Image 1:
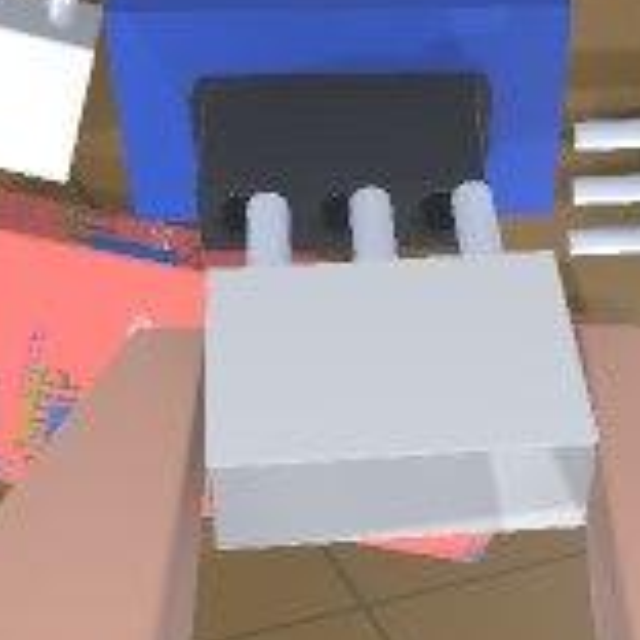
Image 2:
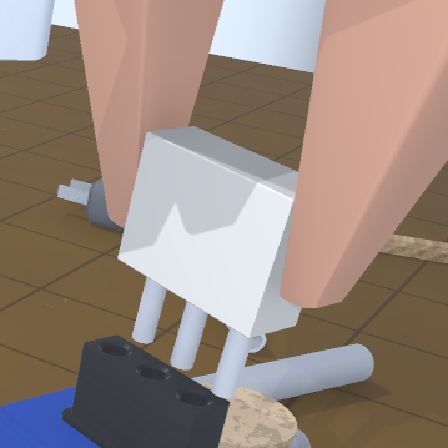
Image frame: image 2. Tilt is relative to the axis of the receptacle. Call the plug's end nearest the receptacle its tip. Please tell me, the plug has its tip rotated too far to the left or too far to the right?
Too far to the left.
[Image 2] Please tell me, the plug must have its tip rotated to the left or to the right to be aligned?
To the right.
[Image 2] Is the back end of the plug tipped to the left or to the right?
right
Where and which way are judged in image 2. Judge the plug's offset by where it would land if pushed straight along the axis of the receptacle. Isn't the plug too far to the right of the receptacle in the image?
Yes
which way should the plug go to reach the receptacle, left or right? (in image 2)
left
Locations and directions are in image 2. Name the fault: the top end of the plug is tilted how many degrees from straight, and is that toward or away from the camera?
2 degrees toward the camera
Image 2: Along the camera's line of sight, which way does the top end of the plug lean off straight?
Toward the camera
